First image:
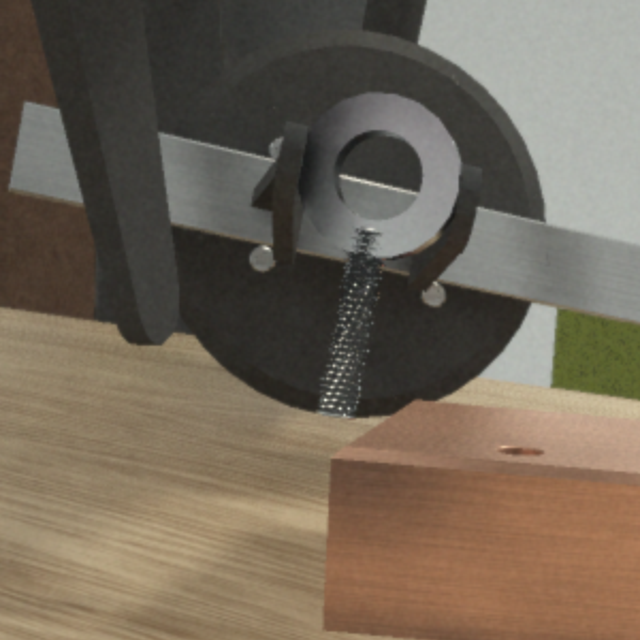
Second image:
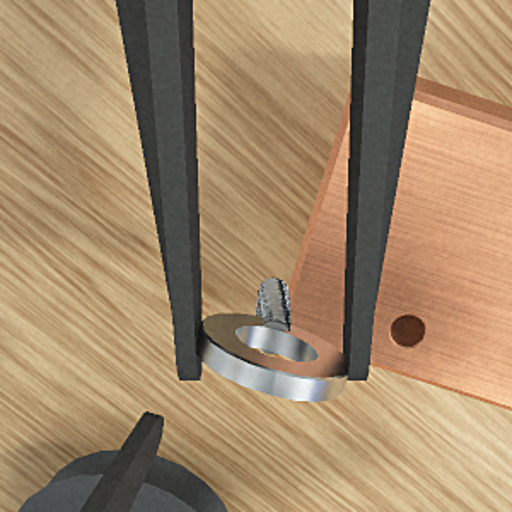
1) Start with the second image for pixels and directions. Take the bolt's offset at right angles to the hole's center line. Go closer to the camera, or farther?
Farther.
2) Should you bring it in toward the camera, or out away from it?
Out away from it
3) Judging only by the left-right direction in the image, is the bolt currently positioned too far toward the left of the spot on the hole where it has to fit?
Yes
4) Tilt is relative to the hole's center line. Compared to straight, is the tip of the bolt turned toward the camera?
No
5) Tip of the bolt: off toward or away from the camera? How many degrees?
Away, 6°
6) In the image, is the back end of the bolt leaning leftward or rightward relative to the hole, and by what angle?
Rightward, 7°
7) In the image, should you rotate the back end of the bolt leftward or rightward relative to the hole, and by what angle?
Leftward, 7°
